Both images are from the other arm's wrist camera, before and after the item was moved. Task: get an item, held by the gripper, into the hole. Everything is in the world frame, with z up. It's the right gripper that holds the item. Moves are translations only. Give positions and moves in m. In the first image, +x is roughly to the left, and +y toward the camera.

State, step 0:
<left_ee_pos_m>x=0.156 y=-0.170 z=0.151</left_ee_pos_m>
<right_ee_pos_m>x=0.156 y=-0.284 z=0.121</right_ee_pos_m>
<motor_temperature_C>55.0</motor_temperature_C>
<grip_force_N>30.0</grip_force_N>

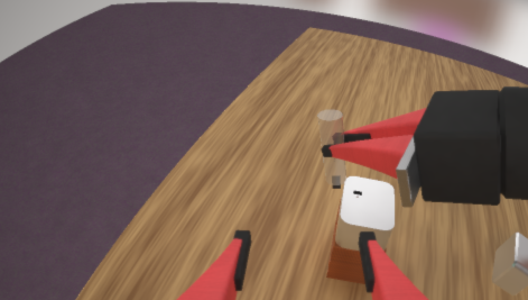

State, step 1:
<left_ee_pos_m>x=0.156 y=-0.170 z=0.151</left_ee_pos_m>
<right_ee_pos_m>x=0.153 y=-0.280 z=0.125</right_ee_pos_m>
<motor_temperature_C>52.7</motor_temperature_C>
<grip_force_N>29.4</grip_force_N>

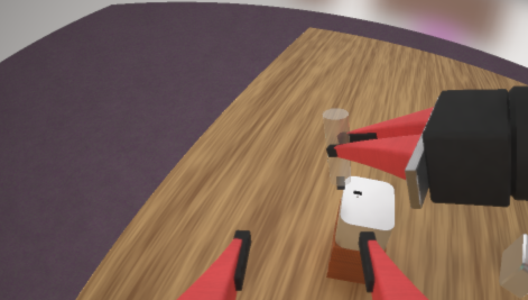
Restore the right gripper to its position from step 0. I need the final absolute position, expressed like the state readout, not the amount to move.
x=0.156 y=-0.284 z=0.121
